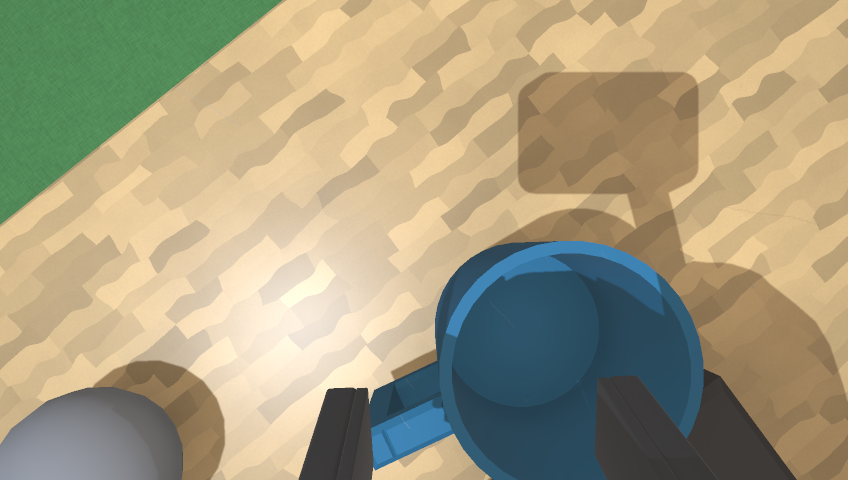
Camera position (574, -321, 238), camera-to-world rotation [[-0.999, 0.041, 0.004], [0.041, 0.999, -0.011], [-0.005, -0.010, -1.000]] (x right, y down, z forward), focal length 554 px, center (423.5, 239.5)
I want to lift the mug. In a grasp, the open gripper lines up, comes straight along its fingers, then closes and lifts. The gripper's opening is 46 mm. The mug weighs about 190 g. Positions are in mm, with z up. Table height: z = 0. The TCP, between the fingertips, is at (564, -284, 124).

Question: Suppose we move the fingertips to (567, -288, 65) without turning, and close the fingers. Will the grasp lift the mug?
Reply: Yes

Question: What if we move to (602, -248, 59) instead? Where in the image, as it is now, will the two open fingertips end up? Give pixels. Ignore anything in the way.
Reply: (278, 477) and (421, 471)
